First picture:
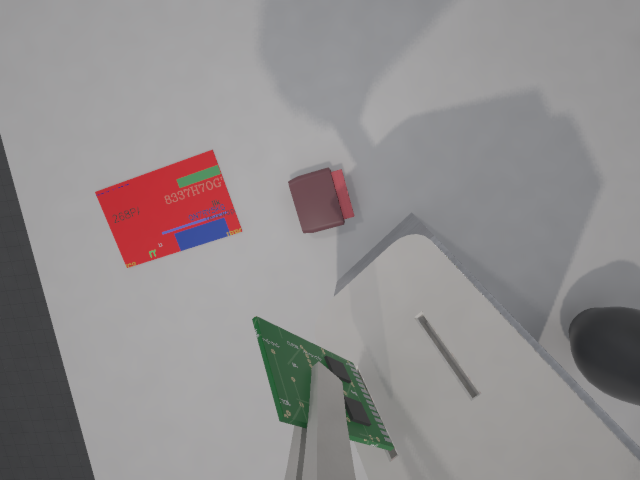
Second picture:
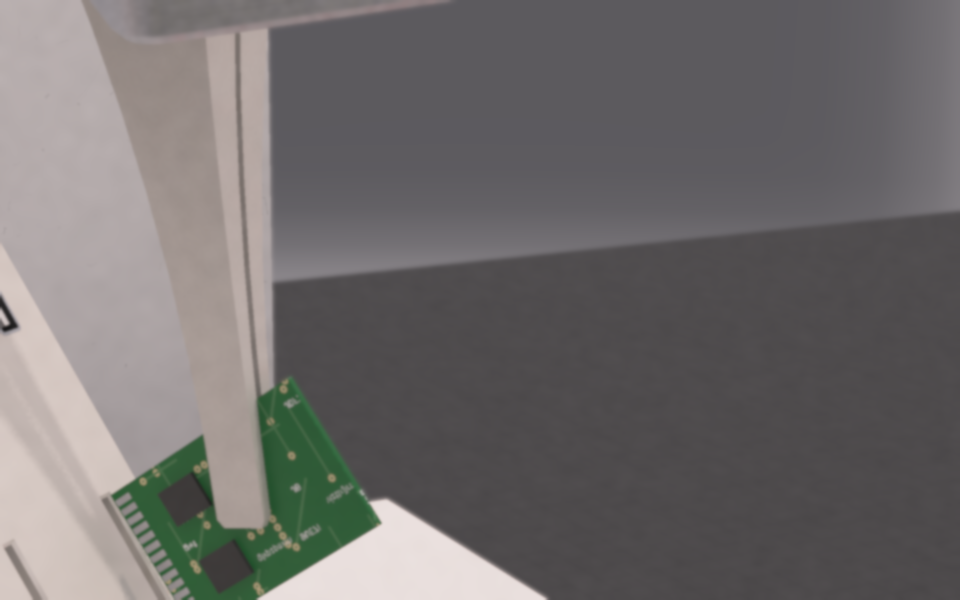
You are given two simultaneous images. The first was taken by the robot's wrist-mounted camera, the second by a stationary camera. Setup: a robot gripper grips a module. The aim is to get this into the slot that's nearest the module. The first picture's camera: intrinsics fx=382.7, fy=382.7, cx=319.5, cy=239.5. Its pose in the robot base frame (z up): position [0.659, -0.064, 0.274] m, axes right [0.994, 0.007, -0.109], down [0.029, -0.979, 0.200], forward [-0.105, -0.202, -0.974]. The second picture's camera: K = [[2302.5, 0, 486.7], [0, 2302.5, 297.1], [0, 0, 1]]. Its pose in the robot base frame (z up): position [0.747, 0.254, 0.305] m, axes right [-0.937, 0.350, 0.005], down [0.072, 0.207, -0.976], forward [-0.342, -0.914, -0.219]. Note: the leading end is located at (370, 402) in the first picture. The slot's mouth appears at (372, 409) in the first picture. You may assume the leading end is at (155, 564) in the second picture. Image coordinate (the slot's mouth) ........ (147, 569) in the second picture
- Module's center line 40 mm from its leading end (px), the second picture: (311, 465)
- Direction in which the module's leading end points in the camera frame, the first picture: [0.63, 0.48, 0.62]
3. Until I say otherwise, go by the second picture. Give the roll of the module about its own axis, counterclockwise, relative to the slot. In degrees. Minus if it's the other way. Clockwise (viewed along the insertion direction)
1
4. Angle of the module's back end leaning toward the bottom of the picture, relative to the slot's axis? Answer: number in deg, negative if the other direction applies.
-2
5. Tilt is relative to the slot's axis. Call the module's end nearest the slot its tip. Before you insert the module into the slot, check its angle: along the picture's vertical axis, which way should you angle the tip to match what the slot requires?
Up
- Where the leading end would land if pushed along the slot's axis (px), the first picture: (376, 405)
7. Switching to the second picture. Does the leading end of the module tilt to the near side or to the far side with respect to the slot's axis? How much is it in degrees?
Far side, 1 degree
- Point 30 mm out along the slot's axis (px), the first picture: (309, 385)
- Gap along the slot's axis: 3.6 mm
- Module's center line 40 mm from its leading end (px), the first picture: (282, 368)
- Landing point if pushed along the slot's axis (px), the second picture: (141, 572)
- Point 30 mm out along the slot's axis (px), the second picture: (266, 500)
